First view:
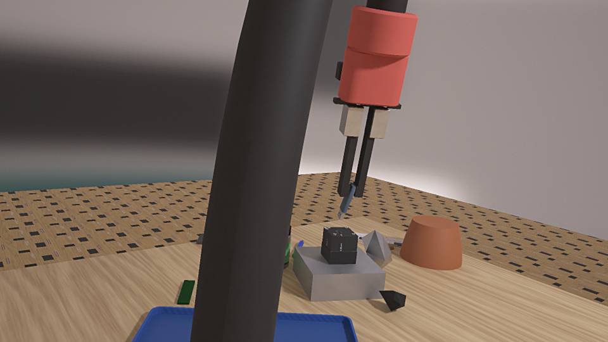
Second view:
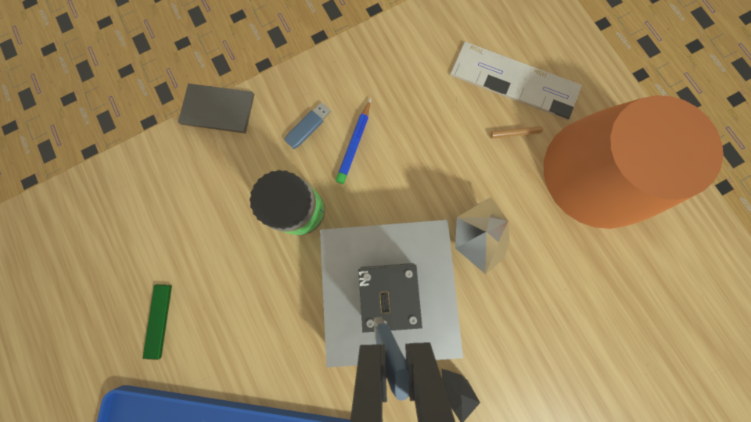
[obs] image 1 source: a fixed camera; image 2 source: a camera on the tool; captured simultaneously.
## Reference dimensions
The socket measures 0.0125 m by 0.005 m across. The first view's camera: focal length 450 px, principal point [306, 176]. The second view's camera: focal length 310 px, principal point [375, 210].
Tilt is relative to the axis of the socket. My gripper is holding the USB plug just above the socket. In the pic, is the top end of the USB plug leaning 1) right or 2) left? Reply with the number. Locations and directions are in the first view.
1

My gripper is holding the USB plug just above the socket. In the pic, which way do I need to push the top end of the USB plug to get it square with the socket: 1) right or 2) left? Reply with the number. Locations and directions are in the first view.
2

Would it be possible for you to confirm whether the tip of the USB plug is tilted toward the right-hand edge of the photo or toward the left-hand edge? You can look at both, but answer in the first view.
It is tilted toward the left-hand edge.

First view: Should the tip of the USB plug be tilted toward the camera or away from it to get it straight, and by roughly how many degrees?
Toward the camera, 9.1°

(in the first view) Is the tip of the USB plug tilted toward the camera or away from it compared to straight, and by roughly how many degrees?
Away from the camera, 9.1°

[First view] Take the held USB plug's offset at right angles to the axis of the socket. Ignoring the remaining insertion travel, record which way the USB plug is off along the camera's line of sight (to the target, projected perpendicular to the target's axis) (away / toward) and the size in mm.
Toward, 11.0 mm

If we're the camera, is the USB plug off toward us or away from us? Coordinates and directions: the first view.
toward us

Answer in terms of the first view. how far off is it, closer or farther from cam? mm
closer, 11.0 mm
